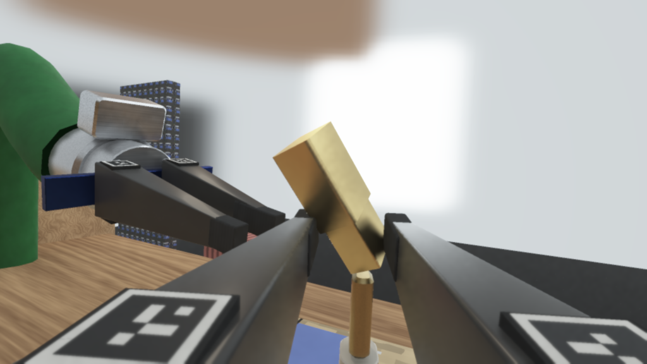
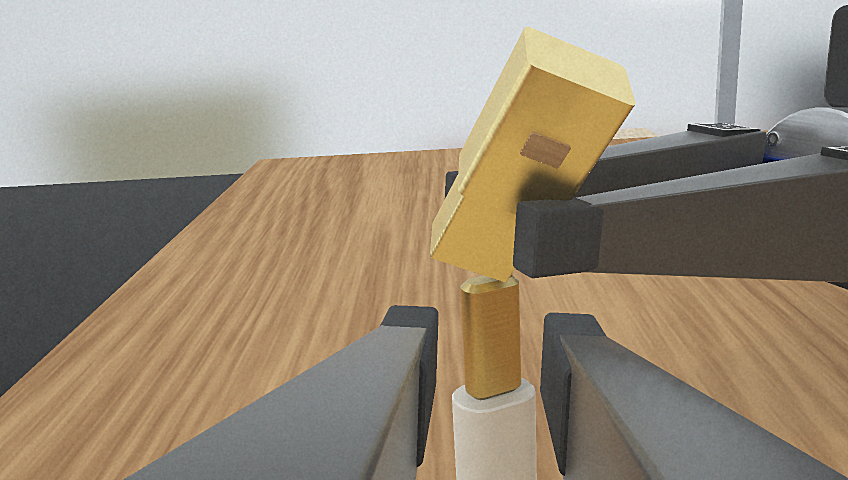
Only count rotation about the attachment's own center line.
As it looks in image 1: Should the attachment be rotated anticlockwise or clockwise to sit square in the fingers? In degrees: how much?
Anticlockwise, 20°
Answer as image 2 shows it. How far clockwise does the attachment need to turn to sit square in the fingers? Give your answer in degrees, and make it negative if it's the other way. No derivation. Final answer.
-20
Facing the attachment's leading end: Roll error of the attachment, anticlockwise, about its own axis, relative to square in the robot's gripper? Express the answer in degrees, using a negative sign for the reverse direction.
20
